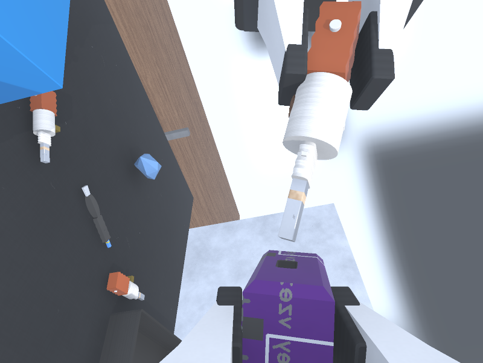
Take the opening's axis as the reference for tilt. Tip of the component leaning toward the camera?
Yes
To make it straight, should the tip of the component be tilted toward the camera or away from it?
The tip should be tilted 13° away from the camera.
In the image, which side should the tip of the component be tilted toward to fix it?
Right
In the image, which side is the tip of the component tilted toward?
Left
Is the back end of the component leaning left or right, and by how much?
Right, 12°
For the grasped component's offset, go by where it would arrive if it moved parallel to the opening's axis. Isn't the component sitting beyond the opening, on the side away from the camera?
Yes
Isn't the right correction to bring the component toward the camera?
Yes
